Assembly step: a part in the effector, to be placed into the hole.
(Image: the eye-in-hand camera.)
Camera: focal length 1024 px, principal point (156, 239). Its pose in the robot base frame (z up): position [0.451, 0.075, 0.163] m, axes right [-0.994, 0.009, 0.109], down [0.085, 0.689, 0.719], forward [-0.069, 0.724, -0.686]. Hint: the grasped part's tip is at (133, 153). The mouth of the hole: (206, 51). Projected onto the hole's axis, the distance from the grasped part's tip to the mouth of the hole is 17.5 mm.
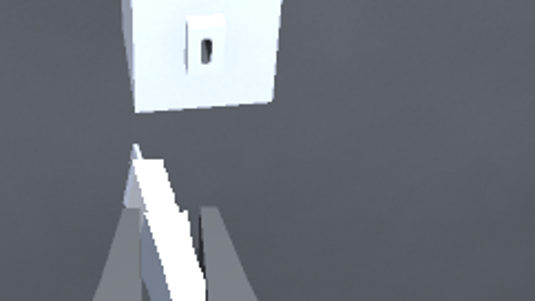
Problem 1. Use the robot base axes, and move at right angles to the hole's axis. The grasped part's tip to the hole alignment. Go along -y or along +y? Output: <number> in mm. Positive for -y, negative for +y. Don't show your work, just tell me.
+5.7
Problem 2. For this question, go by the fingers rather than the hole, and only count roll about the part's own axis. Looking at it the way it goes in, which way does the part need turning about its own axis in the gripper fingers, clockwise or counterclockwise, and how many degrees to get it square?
11° counterclockwise
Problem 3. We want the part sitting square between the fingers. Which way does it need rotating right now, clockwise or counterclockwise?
It needs rotating counterclockwise, by 11°.
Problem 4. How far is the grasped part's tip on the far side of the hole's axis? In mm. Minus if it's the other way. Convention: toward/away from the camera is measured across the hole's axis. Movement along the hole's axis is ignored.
+3.6
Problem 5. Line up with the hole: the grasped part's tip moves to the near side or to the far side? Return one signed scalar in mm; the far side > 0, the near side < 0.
-3.6
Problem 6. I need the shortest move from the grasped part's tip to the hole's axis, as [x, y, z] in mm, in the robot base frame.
[-13.9, -5.7, 0.0]
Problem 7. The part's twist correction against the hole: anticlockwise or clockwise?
The twist correction is anticlockwise.
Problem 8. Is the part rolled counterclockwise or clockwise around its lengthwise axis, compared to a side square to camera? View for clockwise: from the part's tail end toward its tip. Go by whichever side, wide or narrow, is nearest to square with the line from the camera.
Clockwise
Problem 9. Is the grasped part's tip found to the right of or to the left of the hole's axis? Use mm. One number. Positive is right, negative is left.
-14.6
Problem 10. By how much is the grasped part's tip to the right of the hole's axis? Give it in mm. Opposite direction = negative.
-14.6
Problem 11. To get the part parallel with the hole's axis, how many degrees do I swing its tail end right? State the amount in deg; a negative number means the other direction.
-6
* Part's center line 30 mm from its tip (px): (177, 294)
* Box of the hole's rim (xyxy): [201, 39, 210, 63]
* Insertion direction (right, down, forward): [-0.11, -0.72, 0.69]
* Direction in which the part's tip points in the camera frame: [-0.22, -0.70, 0.68]
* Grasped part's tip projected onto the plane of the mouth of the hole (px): (124, 85)
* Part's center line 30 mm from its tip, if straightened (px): (154, 298)
